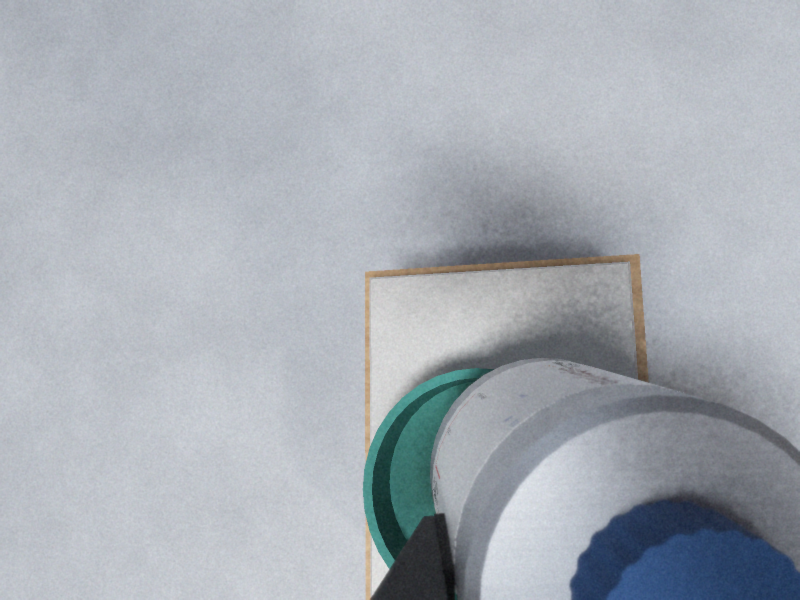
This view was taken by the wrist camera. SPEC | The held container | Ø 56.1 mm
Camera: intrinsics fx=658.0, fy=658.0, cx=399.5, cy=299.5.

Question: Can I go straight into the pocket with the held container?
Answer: No. Swing the held container's rear end 15.5° left and 8.5° toward the top of the picture, pivoting on its leading end. Move the held container 0.017 m left and 0.007 m toward the bottom of the picture. Then guide it straight in.
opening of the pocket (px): [480, 491]
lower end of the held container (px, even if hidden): [542, 470]
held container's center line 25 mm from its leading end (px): [570, 499]
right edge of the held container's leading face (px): [646, 465]
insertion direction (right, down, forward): [0.25, 0.15, 0.96]
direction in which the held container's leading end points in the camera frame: [-0.02, 0.01, 1.00]
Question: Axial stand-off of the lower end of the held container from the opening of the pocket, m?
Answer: Unclear from nearly end-on: probably 0.012 to 0.031 m. A look from the side would settle it.
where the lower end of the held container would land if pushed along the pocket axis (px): [544, 465]
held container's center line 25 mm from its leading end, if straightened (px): [537, 481]
